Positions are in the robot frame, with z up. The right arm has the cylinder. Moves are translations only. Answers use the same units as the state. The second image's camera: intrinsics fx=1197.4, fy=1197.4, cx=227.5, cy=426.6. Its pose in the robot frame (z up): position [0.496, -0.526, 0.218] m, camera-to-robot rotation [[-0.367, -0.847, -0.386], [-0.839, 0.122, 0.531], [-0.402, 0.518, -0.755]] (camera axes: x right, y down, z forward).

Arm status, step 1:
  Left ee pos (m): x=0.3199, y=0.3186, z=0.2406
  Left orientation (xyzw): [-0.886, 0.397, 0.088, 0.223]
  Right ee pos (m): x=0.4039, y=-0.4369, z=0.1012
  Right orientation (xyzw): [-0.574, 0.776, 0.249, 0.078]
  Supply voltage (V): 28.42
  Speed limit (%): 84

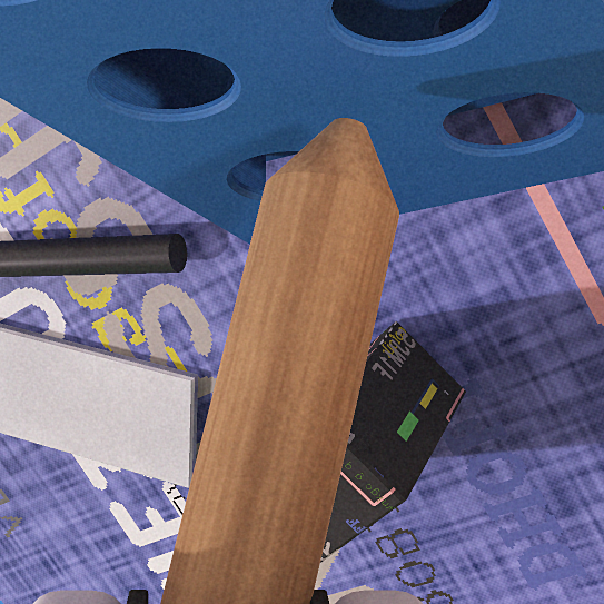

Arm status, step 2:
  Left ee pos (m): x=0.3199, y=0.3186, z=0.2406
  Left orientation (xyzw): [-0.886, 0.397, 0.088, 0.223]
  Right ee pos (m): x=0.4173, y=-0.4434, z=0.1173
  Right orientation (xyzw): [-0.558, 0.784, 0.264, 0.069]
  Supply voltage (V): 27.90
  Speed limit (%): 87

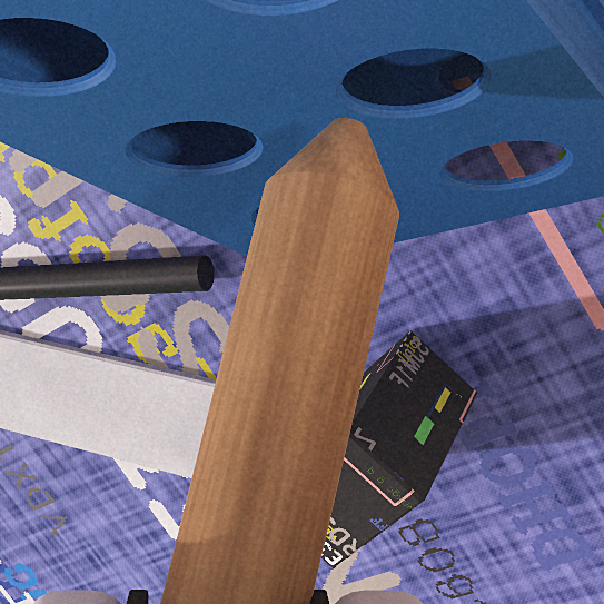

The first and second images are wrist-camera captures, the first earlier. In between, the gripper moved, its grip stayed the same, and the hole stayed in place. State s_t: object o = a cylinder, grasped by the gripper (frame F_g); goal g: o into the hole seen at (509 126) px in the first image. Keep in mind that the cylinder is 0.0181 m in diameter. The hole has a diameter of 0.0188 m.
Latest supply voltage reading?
27.90 V
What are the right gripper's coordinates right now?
x=0.4173, y=-0.4434, z=0.1173
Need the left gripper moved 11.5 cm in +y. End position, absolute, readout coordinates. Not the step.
x=0.3199, y=0.4336, z=0.2406
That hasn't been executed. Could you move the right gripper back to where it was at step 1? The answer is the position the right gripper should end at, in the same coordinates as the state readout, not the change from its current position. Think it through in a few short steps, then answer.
Now at x=0.4173, y=-0.4434, z=0.1173
Move by x=-0.0134, y=0.0065, z=-0.0161
x: 0.4173 - 0.0134 = 0.4039
y: -0.4434 + 0.0065 = -0.4369
z: 0.1173 - 0.0161 = 0.1012
Answer: x=0.4039, y=-0.4369, z=0.1012
